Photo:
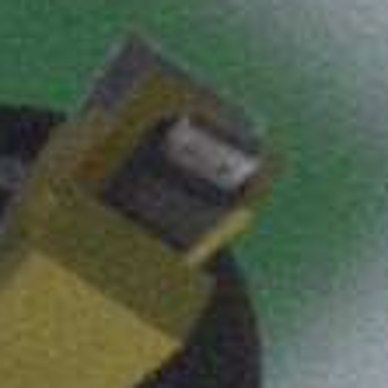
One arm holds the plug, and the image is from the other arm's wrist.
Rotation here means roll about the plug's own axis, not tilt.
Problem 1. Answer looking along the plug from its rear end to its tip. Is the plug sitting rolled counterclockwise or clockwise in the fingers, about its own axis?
Clockwise
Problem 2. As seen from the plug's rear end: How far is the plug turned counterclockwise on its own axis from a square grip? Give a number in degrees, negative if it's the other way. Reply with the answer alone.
-7
